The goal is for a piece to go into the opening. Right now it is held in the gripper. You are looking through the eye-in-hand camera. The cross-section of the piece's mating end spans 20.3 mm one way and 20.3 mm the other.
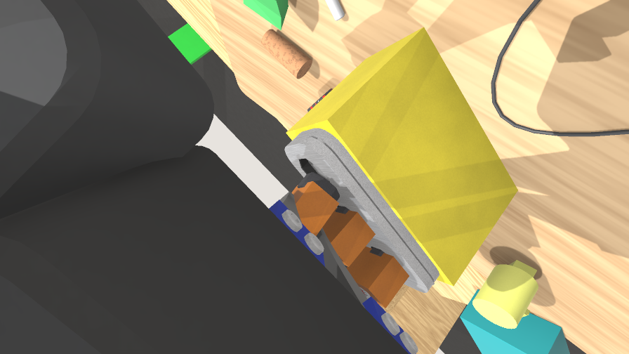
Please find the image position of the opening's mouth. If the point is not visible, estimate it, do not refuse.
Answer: (314, 174)
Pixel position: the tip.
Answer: (323, 184)
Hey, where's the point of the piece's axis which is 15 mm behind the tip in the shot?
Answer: (307, 206)
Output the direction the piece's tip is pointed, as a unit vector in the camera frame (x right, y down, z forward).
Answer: [0.58, -0.76, 0.28]
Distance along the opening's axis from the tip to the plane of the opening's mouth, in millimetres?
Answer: 1.3 mm
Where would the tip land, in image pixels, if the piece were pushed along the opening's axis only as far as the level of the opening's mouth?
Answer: (325, 182)
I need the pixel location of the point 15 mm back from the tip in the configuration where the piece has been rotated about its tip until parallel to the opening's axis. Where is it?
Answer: (305, 203)
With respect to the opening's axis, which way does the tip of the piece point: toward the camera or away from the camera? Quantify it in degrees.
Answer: Toward, 2 deg
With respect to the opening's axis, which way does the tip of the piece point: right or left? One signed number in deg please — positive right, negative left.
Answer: -7
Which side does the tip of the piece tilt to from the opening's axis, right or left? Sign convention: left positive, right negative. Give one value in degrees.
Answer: 7
